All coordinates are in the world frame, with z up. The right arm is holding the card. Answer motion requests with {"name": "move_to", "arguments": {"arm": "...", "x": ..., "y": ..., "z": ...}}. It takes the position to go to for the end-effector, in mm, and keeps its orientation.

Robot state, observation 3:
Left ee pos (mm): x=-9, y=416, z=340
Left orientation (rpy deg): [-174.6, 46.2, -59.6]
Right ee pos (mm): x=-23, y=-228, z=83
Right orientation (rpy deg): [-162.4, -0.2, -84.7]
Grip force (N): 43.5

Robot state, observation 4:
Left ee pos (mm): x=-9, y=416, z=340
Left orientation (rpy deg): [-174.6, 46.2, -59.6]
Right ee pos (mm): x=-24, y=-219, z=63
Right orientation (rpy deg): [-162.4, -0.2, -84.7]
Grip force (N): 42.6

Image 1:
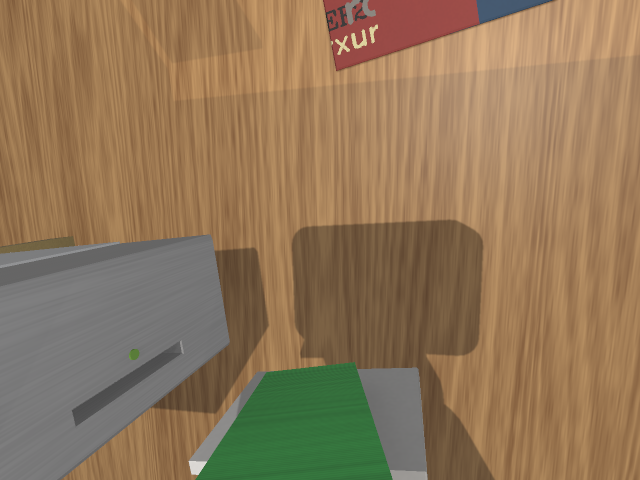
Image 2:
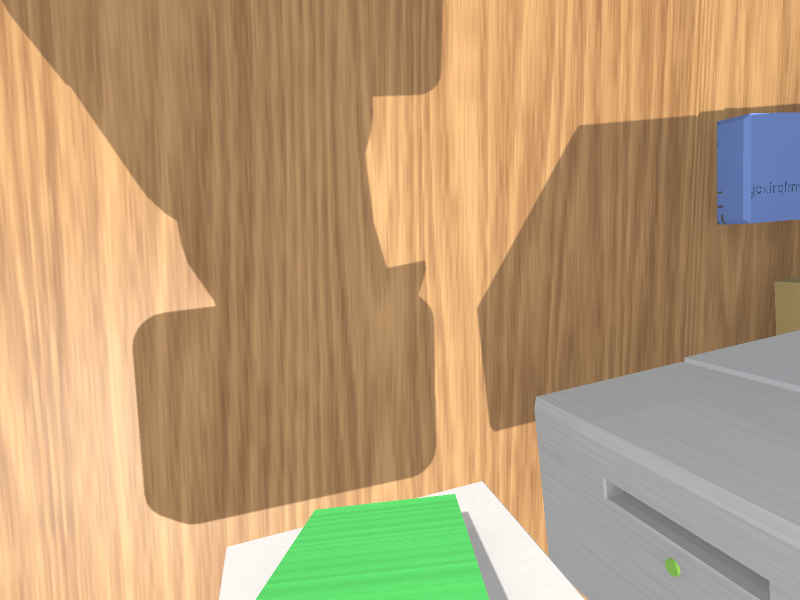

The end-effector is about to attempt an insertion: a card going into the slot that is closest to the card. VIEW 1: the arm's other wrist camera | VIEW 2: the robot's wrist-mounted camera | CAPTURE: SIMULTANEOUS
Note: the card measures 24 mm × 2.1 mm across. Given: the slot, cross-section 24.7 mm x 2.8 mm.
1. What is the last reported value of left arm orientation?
[-174.6, 46.2, -59.6]
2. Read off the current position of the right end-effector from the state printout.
x=-24, y=-219, z=63
